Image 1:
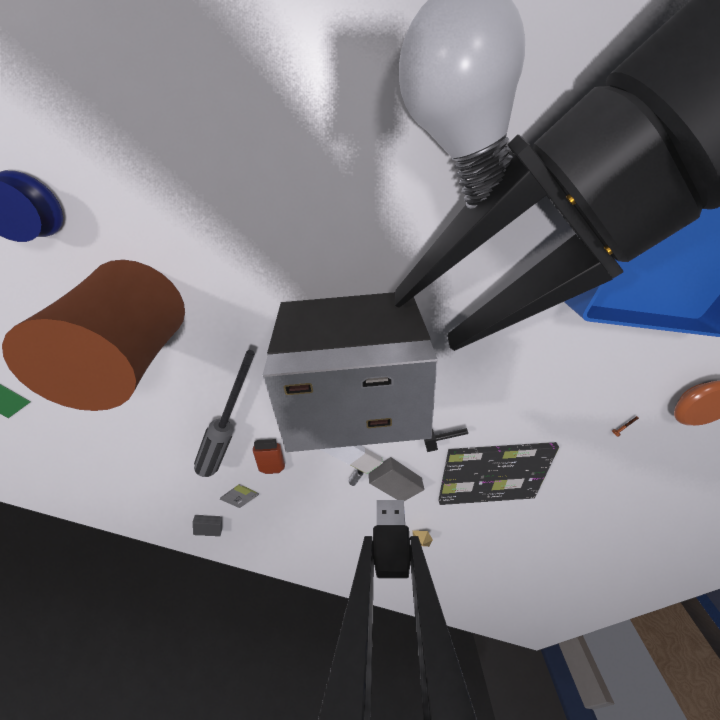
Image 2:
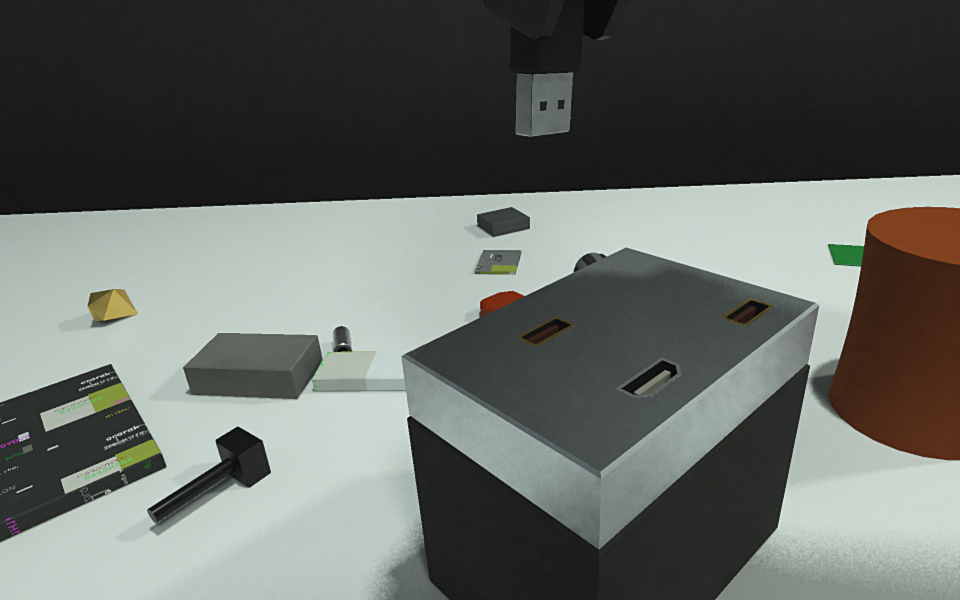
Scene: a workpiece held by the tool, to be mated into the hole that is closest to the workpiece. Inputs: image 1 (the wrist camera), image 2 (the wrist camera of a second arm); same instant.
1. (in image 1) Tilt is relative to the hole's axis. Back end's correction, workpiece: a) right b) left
a
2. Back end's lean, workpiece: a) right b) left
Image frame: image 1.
b
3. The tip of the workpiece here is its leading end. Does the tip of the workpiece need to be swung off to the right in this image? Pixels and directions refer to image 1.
No.
